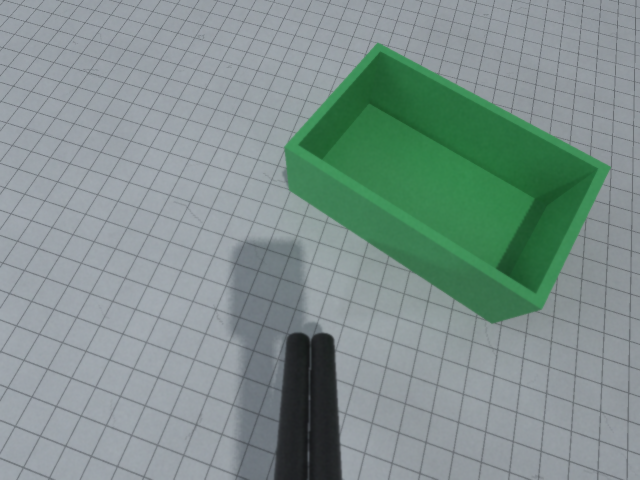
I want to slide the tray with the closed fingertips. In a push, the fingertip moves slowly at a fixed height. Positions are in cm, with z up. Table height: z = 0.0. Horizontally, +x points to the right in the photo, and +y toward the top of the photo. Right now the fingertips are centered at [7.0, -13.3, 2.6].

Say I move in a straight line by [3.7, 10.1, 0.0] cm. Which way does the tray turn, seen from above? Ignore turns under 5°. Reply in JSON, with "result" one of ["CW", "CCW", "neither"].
{"result": "CW"}
